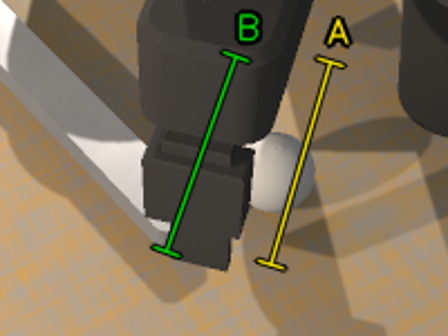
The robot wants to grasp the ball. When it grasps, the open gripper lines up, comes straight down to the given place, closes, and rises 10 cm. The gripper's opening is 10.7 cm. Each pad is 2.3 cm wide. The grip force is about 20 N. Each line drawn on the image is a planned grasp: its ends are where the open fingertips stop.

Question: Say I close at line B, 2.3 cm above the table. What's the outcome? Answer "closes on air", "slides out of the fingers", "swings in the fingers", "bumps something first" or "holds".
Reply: closes on air
